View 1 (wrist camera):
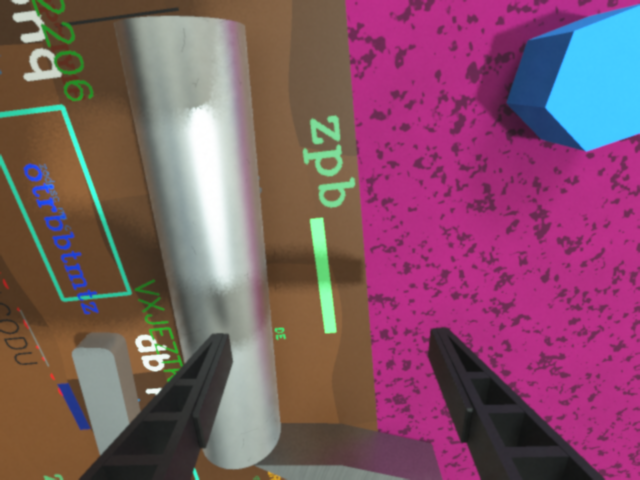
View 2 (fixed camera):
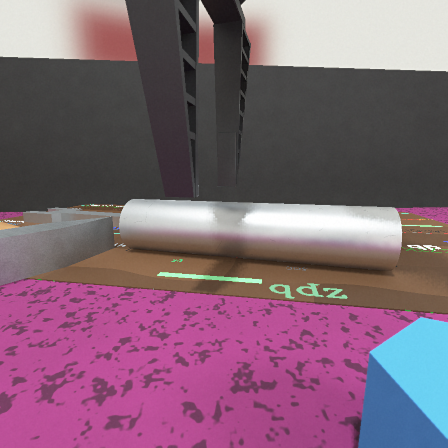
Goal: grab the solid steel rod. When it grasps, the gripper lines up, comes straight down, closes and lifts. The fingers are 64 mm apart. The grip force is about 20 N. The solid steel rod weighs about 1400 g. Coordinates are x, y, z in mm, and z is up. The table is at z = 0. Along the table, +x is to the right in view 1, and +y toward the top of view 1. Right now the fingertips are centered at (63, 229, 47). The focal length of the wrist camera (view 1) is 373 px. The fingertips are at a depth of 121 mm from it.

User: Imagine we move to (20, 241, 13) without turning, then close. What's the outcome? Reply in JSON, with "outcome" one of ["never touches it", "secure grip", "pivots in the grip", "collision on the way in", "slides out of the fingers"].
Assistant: {"outcome": "secure grip"}
